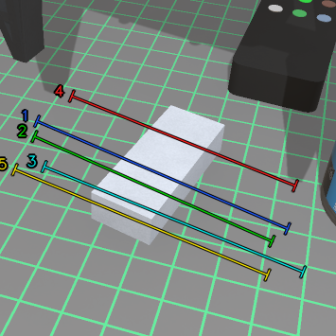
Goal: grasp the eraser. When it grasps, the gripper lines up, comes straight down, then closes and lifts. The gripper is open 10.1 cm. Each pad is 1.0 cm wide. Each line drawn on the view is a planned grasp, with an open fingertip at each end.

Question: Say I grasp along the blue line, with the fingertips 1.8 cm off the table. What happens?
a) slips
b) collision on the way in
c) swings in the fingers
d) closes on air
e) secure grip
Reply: d
